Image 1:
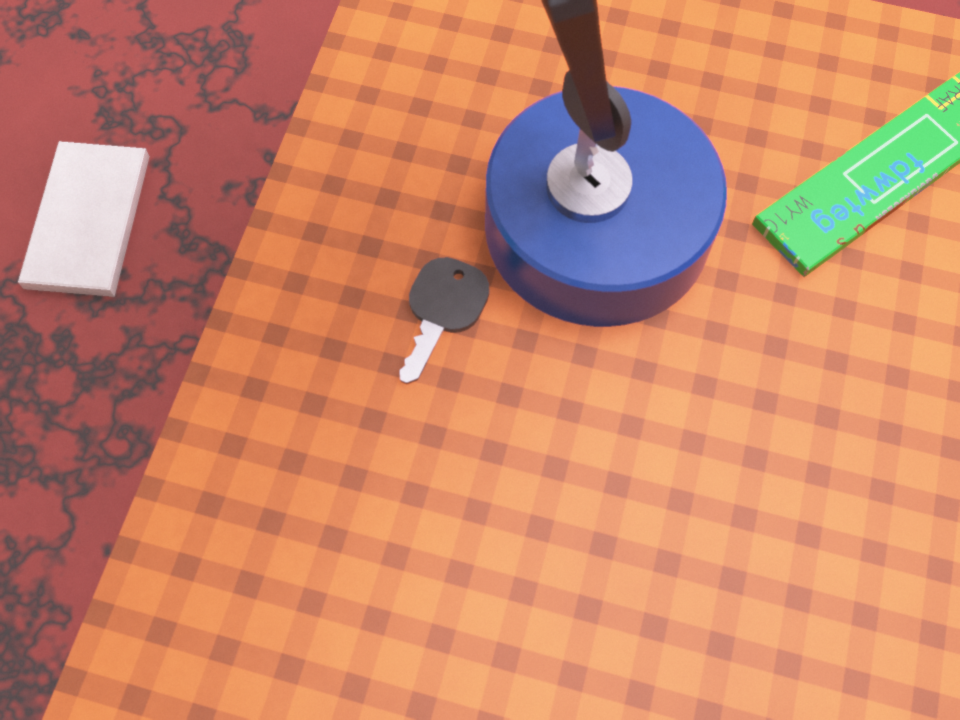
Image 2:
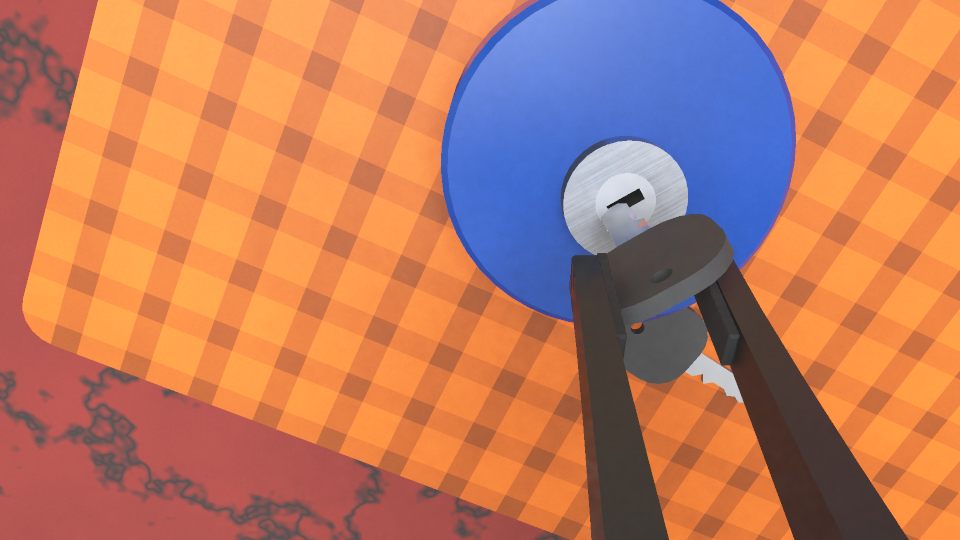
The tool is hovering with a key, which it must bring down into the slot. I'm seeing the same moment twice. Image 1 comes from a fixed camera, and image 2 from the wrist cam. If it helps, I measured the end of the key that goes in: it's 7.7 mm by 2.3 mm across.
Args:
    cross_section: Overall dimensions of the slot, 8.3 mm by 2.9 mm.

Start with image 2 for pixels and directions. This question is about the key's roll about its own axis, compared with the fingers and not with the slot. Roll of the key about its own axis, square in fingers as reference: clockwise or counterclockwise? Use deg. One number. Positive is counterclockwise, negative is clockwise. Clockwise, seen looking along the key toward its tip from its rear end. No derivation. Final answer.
31
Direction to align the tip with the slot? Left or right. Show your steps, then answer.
Tip at (615,210), slot at (625,202)
Gap along the axis ≈ 0.2 mm
Pushed straight in, it lands at (615,210)
Its miss has a component of 9.8 px left
Scale that way ≈ 4.43 px/mm
Offset = 9.8 / 4.43 = 2.2 mm
Final answer: Right
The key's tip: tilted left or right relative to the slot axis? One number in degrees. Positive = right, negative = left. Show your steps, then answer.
Tip at (615,210)
30 mm back along its center line: (646,255)
If it were straight, that would be at (643,256)
The difference has a component of 3.2 px right
At about 5.35 px/mm, that's 3.2 / 5.35 = 0.6 mm
Its rear end leans asin(0.6 / 30) = 1° that way, so its tip points left
Final answer: -1
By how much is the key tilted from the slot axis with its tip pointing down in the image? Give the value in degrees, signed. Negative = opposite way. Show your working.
Tip at (615,210)
30 mm back along its center line: (646,255)
If it were straight, that would be at (643,256)
The difference has a component of 1.3 px up in the image
At about 5.04 px/mm, that's 1.3 / 5.04 = 0.3 mm
Its rear end leans asin(0.3 / 30) = 1° that way, so its tip points down in the image
Final answer: 1
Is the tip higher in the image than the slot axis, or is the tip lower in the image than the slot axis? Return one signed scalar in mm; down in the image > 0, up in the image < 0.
1.8
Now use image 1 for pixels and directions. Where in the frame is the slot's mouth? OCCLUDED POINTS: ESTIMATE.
(589,178)
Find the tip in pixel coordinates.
(583,173)
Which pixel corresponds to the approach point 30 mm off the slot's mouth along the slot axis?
(599,124)
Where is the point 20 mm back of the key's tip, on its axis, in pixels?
(589,139)
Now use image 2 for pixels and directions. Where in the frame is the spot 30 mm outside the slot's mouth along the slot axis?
(655,247)
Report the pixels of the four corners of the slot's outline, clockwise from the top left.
(606,206), (639,187), (645,198), (612,217)
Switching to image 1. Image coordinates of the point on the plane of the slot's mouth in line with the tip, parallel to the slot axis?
(583,173)
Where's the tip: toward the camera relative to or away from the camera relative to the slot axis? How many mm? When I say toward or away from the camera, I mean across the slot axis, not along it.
Away, 1.5 mm
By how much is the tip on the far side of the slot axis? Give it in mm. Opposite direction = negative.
1.5
